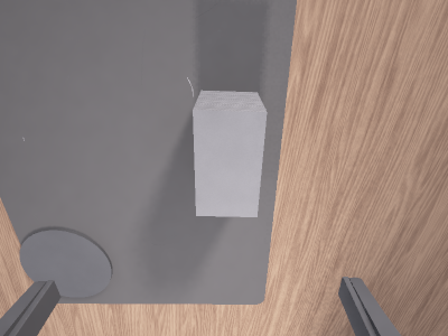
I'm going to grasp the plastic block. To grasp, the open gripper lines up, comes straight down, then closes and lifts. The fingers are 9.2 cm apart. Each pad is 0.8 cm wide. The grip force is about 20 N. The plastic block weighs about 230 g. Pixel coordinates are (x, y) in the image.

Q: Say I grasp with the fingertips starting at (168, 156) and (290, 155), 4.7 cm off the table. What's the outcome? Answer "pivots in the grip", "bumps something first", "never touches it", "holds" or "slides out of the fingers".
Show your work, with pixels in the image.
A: Way in: clear.
The fingers overlap it by 2.3 cm from their tips.
Width at the pads: 4.6 cm
Once gripped, the pads press on it head-on.
Weight: about 230 g
Center of mass: (228, 151), 0.1 cm horizontally from the middle of where it's gripped
The pads can hold that.
Answer: holds
